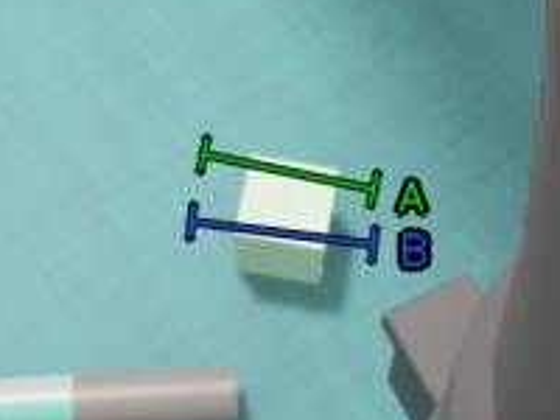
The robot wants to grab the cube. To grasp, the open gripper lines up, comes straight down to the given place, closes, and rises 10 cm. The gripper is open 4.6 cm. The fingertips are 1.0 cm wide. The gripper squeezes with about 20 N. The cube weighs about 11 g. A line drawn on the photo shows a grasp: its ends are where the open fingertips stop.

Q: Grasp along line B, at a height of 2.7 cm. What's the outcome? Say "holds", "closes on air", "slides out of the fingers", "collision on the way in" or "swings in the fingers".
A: closes on air
